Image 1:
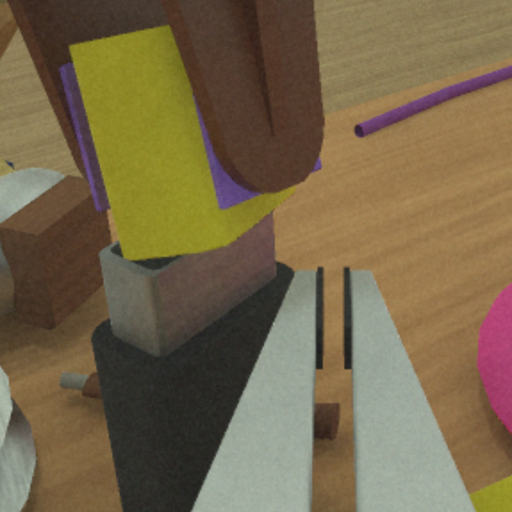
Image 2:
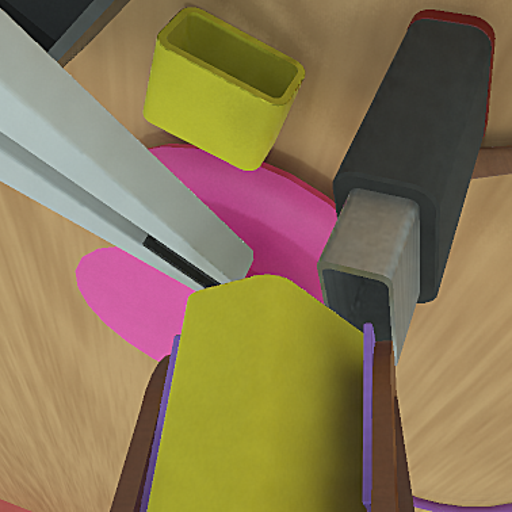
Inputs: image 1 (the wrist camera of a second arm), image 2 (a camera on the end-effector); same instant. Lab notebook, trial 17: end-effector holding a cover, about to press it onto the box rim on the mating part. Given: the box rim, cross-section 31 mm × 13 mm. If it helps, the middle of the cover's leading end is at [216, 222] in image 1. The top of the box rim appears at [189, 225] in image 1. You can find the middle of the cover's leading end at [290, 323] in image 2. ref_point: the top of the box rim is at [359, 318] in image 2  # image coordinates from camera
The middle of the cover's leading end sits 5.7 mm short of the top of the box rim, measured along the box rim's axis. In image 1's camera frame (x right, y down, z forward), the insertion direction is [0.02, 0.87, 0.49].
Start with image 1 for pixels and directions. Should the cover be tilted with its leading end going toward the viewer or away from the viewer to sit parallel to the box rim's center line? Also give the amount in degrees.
18 degrees away

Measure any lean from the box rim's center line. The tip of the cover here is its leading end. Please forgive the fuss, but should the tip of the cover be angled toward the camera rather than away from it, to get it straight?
No

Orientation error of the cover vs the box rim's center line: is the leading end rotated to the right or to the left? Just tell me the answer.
Right

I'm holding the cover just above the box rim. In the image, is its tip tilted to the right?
Yes

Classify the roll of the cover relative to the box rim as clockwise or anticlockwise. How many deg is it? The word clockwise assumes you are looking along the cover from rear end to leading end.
22 degrees anticlockwise

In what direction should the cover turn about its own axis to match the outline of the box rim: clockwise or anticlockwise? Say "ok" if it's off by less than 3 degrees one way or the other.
Clockwise

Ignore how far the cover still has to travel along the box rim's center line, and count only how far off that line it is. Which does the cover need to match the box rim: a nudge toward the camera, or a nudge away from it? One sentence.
It needs a nudge away from the camera.

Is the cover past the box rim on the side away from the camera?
No

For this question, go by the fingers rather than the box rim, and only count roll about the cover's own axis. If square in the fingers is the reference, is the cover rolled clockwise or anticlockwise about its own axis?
Anticlockwise
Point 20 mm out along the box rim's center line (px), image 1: [177, 117]
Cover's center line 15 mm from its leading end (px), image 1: [195, 130]
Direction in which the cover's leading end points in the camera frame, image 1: [0.20, 0.96, 0.21]
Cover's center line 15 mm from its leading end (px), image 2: [282, 419]
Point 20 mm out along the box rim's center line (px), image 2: [316, 434]
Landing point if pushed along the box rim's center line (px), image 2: [303, 293]
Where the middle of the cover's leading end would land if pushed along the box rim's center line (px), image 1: [219, 252]

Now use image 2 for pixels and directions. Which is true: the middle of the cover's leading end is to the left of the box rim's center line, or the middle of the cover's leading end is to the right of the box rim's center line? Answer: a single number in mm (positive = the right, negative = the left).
-10.7
